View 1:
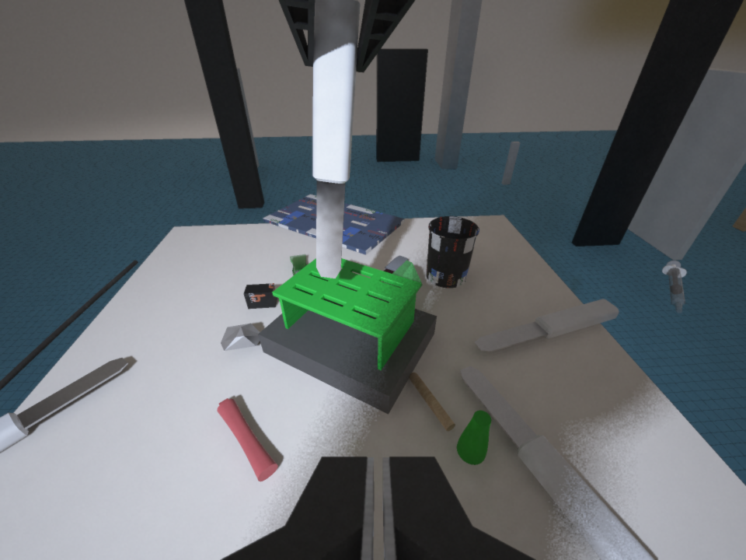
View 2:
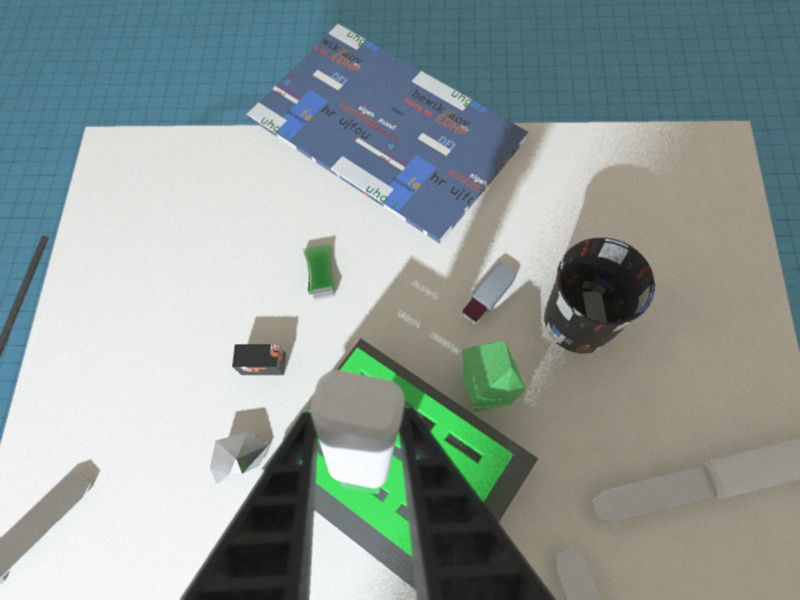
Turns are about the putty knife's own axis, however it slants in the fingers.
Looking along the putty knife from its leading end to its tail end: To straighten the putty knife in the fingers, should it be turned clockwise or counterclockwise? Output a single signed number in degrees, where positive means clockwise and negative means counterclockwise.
14
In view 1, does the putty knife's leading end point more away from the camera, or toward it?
away
